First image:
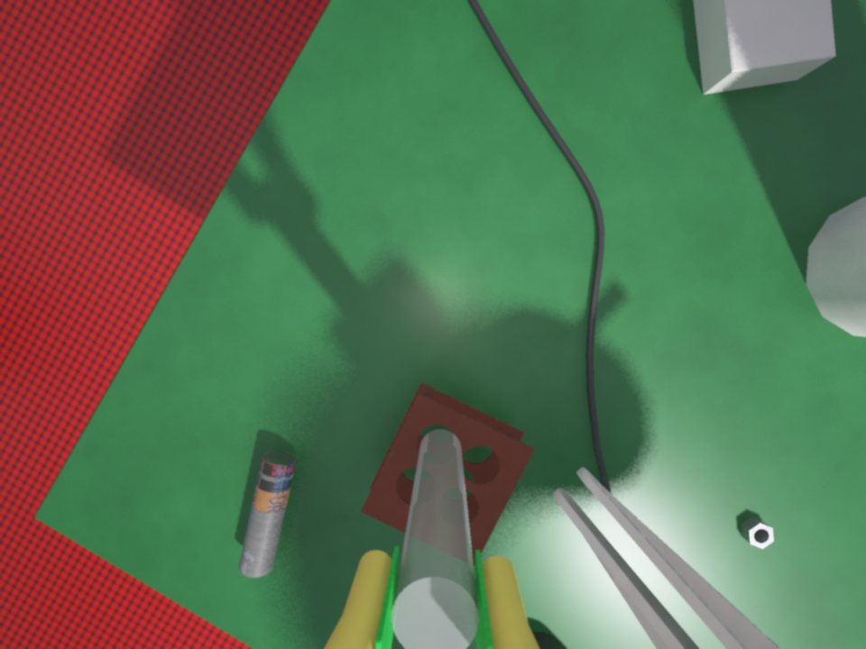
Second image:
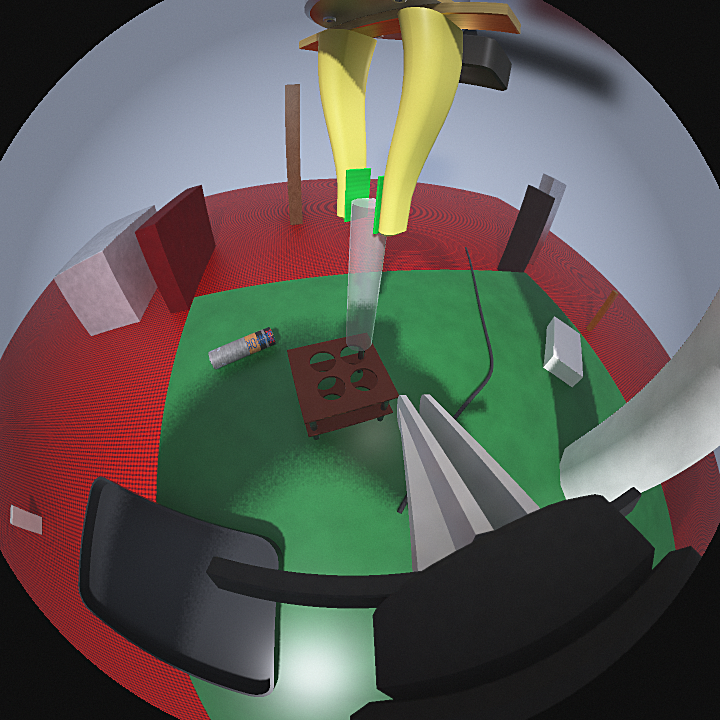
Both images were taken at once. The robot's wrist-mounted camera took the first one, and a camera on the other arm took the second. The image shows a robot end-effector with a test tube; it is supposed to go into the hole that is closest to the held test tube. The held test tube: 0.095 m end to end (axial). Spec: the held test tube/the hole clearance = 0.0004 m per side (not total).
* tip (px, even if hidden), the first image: (440, 448)
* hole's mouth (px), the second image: (353, 354)
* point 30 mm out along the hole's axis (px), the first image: (435, 471)
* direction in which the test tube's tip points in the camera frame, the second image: [-0.05, 0.63, 0.77]
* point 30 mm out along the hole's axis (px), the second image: (355, 324)
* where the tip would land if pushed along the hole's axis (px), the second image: (357, 353)
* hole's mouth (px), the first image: (436, 444)
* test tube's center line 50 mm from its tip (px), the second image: (364, 281)
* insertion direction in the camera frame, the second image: [-0.05, 0.63, 0.78]
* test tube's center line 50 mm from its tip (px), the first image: (438, 507)
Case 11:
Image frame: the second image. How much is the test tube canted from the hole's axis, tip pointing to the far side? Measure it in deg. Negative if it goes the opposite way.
-0.3
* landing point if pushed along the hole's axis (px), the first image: (440, 438)
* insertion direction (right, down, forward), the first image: [0.02, -0.06, 1.00]
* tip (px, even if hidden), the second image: (358, 342)
